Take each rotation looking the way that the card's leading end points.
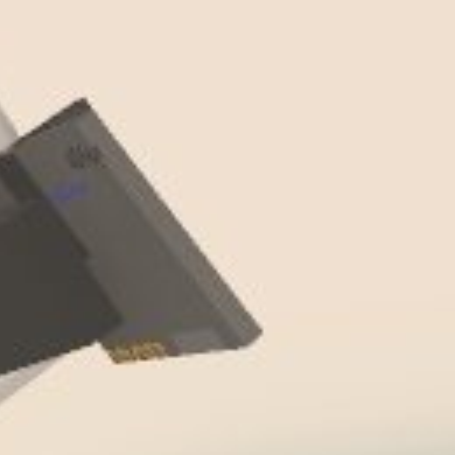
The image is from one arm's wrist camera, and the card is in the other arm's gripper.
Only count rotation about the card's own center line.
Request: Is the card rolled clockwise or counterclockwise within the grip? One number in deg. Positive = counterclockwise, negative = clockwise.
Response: -4
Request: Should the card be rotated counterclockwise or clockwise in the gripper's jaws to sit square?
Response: Counterclockwise
